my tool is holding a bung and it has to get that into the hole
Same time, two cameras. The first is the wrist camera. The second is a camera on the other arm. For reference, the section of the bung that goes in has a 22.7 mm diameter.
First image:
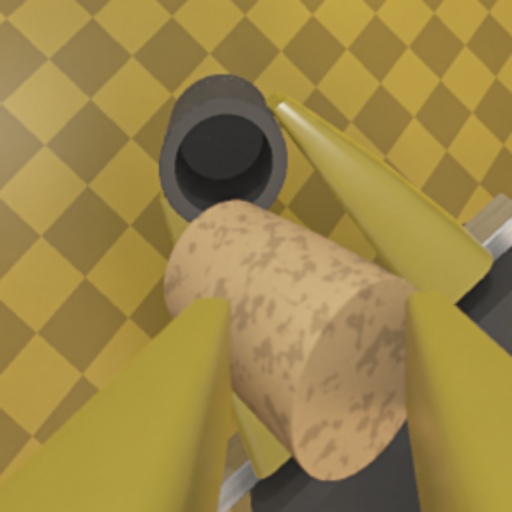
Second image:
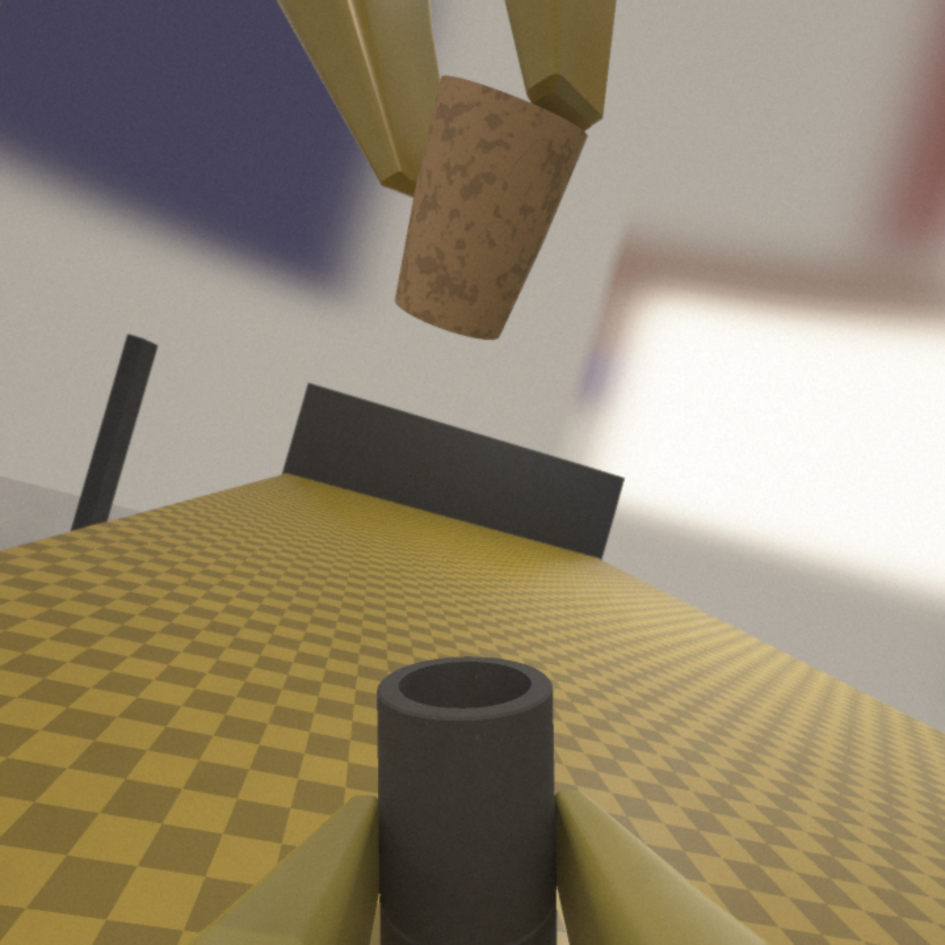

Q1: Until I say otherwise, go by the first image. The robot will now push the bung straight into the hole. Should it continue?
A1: No. Swing the bung's rear end 32 degrees left and 9 degrees up in the image, pivoting on its leading end. Move the bung 2.0 mm right and 0.7 mm up in the image. Then slide it straight in.
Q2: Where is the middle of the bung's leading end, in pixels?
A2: x=219, y=263
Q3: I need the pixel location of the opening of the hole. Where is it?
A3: x=224, y=163
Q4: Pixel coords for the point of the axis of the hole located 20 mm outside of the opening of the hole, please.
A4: x=226, y=185
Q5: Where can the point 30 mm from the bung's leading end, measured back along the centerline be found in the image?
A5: x=346, y=361
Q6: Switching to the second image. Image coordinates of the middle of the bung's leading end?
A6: x=448, y=317
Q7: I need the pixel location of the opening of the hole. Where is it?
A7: x=465, y=682
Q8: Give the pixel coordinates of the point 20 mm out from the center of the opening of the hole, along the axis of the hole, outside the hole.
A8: x=463, y=569
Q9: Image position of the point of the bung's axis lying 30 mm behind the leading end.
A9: x=506, y=135
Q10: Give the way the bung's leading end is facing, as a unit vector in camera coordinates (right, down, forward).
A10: [-0.33, 0.84, 0.43]
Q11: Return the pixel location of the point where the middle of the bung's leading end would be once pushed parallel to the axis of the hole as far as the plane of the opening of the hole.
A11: x=453, y=681
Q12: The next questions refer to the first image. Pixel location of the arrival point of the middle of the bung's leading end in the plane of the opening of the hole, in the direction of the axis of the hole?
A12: x=215, y=167
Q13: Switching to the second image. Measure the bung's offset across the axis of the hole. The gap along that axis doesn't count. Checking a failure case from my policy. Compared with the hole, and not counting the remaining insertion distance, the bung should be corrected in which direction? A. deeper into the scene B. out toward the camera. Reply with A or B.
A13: B
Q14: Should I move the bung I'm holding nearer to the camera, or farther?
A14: I should move it nearer.
